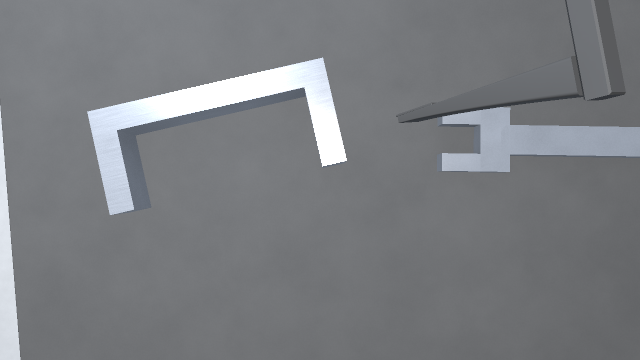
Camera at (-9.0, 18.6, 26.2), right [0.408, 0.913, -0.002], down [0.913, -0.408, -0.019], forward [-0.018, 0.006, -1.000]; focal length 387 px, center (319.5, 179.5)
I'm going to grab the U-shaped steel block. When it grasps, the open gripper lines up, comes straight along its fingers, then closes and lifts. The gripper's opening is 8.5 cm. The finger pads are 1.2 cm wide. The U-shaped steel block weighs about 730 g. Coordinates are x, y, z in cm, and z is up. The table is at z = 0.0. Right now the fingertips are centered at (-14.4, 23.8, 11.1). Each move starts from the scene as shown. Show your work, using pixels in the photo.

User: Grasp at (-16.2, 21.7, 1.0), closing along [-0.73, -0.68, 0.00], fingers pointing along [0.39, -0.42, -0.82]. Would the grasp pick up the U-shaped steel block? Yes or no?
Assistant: Open fingertips: (259, 42) and (378, 93)
Their height above the table: 1.0 cm
Way in: clear.
The fingers overlap it by 1.3 cm from their tips.
They meet a corner or a slope.
That's too steep for friction to hold.
Answer: No

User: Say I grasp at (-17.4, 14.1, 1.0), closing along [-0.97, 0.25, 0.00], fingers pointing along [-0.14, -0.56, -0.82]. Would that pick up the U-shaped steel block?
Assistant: Open fingertips: (195, 34) and (217, 161)
Their height above the table: 1.0 cm
Way in: clear.
The fingers overlap it by 2.2 cm from their tips.
Width at the pads: 1.5 cm
Once gripped, the pads press on it head-on.
Weight: about 730 g
Center of mass: (217, 120)
The pads can hold that.
Answer: Yes.

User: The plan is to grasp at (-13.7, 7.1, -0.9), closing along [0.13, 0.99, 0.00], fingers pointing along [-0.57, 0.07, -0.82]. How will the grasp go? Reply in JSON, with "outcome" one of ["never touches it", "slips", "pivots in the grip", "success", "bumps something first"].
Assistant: Open fingertips: (86, 210) and (202, 175)
Their height above the table: -0.9 cm
Way in: a finger hits the table at (205, 193).
Answer: {"outcome": "bumps something first"}

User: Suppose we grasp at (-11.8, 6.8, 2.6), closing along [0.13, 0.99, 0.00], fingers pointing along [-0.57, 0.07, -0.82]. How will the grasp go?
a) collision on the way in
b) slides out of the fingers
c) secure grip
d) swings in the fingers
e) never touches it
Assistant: Open fingertips: (59, 245) and (193, 205)
Their height above the table: 2.6 cm
Way in: clear.
Between the pads: nothing. They close 0.6 cm short of it.
Answer: e

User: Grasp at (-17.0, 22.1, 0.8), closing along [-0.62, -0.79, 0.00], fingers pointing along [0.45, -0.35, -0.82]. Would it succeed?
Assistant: Open fingertips: (257, 39) and (382, 70)
Their height above the table: 0.8 cm
Way in: clear.
Between the pads: nothing. They close 0.3 cm to the side of it.
Answer: No.

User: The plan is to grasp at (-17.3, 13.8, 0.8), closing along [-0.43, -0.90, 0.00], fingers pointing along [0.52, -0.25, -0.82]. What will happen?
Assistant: Open fingertips: (138, 100) and (267, 103)
Their height above the table: 0.8 cm
Way in: a finger hits the U-shaped steel block at (268, 70).
Answer: A finger hits the U-shaped steel block on the way in.

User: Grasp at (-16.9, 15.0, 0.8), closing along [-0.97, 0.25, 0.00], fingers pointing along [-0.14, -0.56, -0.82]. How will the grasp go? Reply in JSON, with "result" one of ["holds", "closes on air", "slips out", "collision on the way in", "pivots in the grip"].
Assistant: Open fingertips: (211, 37) and (233, 163)
Their height above the table: 0.8 cm
Way in: clear.
The fingers overlap it by 2.4 cm from their tips.
Width at the pads: 1.6 cm
Once gripped, the pads press on it head-on.
Weight: about 730 g
Center of mass: (217, 120)
The pads can hold that.
Answer: {"result": "holds"}
